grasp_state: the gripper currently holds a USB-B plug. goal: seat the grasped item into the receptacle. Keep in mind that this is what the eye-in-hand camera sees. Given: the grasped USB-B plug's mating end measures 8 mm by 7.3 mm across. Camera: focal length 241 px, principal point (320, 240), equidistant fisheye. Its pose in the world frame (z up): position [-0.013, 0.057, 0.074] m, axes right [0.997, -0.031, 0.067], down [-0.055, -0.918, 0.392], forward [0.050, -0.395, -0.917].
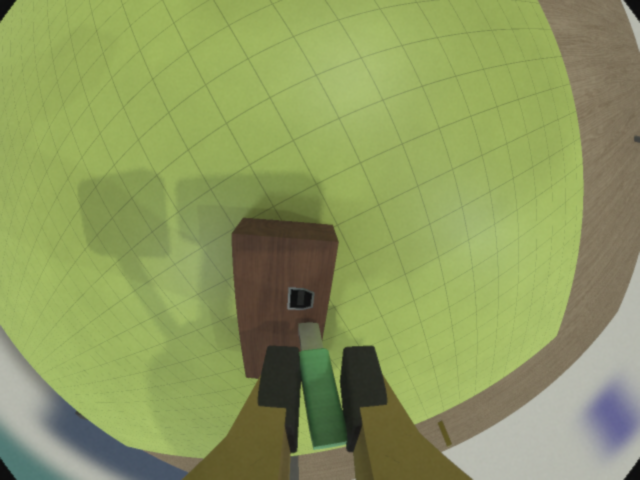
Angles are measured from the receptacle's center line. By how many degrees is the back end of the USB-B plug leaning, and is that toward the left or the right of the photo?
6°, toward the right.
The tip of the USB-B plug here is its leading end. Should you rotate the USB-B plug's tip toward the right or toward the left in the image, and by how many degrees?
Toward the right, 6°
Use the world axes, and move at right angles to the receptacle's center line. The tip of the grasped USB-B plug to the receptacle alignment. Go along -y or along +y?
+y
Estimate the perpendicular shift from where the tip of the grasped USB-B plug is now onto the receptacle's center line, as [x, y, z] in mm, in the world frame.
[-1.8, 11.4, 0.0]
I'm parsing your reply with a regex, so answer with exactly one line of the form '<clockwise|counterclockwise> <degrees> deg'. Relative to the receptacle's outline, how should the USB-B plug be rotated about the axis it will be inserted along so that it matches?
clockwise 5 deg
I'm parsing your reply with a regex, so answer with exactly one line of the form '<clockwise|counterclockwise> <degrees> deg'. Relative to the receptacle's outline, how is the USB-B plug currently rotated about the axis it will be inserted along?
counterclockwise 5 deg
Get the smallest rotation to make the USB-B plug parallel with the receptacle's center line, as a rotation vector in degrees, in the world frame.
[-12, -6, 0]
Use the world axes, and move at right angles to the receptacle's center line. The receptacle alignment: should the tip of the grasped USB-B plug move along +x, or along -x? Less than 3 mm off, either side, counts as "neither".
neither
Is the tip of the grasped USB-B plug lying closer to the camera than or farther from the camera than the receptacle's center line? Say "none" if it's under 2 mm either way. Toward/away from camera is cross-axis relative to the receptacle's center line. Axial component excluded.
Farther
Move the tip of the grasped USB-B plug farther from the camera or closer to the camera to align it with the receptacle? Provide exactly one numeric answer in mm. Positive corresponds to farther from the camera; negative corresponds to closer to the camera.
-11.3
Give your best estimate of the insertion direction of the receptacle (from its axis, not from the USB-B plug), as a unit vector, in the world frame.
[0.00, 0.00, -1.00]
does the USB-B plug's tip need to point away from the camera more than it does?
yes
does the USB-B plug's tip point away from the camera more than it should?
no
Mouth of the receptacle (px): (300, 299)
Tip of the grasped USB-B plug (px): (308, 328)
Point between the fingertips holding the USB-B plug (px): (320, 366)
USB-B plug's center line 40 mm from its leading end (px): (328, 435)
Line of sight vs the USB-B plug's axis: 56 deg
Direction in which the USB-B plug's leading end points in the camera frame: [-0.17, -0.56, 0.81]
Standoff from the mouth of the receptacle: 3.2 mm
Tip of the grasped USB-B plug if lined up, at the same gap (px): (300, 304)
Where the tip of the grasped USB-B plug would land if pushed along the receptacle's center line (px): (307, 322)
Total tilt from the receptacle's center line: 13 deg
